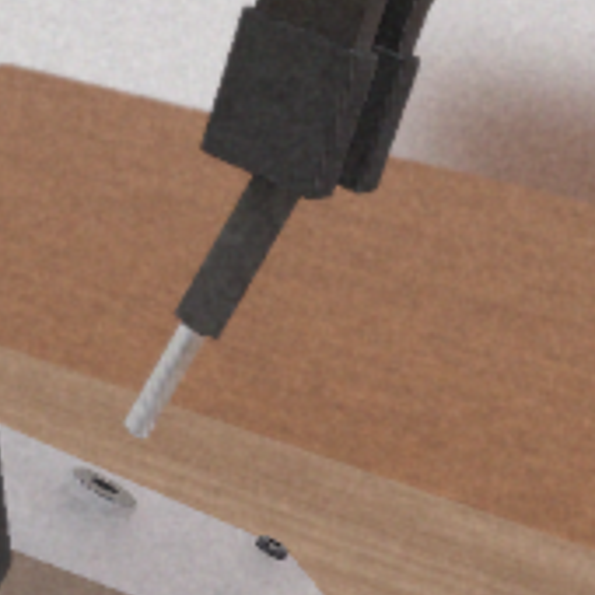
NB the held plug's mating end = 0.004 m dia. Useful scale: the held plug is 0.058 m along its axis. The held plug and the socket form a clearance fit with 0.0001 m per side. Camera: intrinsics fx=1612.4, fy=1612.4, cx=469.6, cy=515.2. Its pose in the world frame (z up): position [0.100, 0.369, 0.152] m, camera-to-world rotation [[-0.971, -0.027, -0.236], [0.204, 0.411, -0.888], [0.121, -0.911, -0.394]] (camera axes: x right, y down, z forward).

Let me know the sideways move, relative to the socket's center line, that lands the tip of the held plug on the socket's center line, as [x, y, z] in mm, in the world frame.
[1.6, 13.5, 2.6]
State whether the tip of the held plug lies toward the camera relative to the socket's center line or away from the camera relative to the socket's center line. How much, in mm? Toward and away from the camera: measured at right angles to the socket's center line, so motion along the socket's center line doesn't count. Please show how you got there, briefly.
Leading end at (134, 433), socket at (104, 485)
Gap along the axis ≈ 5.5 mm
Pushed straight in, it lands at (115, 465)
Its miss has a component of 22.5 px away from the camera
Scale that way ≈ 1.63 px/mm
Offset = 22.5 / 1.63 = 13.8 mm
Answer: Away, 13.8 mm
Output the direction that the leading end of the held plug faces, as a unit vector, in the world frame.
[0.45, 0.09, -0.89]
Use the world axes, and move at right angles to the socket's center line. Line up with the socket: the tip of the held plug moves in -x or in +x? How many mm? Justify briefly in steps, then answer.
Move right ≈ 0.1 mm, along [-0.88, 0.20, -0.43]
Move away from the camera ≈ -13.8 mm, along [-0.12, -0.97, -0.19]
x: 0.1 × -0.88 + -13.8 × -0.12 = 1.6 mm
Answer: +x, 1.6 mm
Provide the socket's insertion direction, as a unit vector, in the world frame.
[0.45, 0.12, -0.88]
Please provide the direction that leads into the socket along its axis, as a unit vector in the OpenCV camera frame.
[-0.52, 0.84, 0.14]
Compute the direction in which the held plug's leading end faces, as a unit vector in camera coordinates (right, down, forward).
[-0.52, 0.84, 0.16]
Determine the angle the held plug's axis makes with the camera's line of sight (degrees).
77°
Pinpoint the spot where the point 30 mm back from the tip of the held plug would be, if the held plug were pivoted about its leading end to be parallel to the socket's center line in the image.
(239, 252)
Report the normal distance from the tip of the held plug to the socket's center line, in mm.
13.8 mm
